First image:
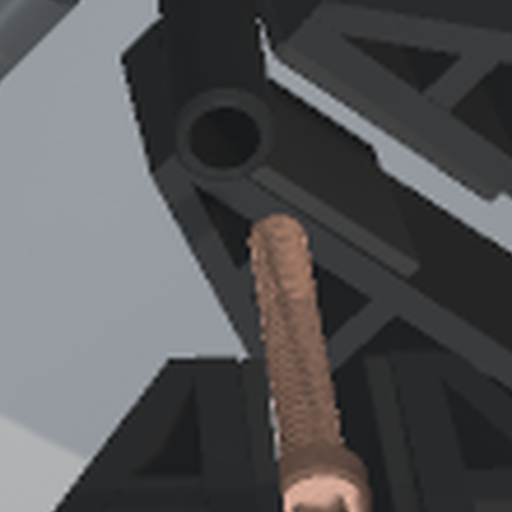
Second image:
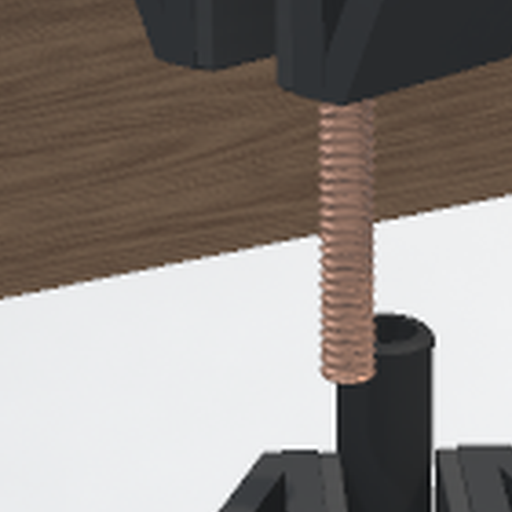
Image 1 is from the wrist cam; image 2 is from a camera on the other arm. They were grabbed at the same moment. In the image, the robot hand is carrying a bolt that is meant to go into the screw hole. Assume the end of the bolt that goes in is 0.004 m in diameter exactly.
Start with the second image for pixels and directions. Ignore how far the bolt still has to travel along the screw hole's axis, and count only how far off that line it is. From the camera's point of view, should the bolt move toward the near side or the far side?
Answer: Toward the far side.

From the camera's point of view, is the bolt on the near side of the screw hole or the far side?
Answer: The near side.

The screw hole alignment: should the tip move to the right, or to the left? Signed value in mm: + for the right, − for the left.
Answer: 2.8
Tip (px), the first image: (277, 236)
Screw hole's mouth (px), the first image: (224, 138)
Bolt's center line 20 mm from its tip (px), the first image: (304, 406)
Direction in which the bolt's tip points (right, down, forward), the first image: [0.00, -0.50, 0.86]
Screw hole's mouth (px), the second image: (385, 329)
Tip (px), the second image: (347, 374)
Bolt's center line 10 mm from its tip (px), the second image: (347, 243)
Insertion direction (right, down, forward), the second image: [0.03, 0.94, 0.33]
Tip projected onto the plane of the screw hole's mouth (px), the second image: (347, 376)
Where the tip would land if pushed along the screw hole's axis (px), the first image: (277, 235)

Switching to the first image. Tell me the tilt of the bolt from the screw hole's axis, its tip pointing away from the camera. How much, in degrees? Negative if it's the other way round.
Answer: 0

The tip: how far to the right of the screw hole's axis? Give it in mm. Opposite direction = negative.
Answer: 2.7
